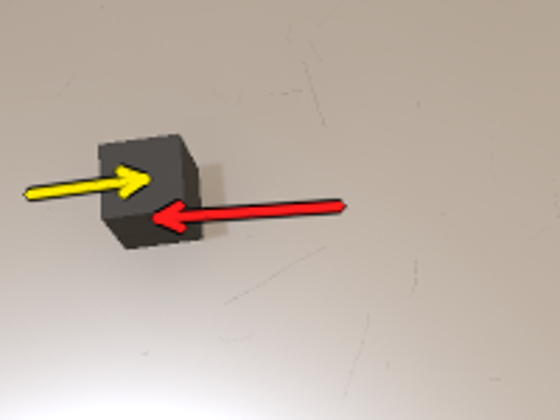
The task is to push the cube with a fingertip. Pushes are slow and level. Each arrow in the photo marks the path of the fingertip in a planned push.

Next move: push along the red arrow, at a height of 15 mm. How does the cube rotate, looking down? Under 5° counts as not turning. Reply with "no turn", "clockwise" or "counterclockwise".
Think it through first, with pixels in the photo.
The push goes from (339, 206) to (158, 218).
In the photo, it goes mostly left.
The center of mass is at (152, 193). Projected to the push's height, it's at (146, 185).
The push's line passes below the center of mass.
Pushing left, below the center of mass, turns it clockwise.
Answer: clockwise
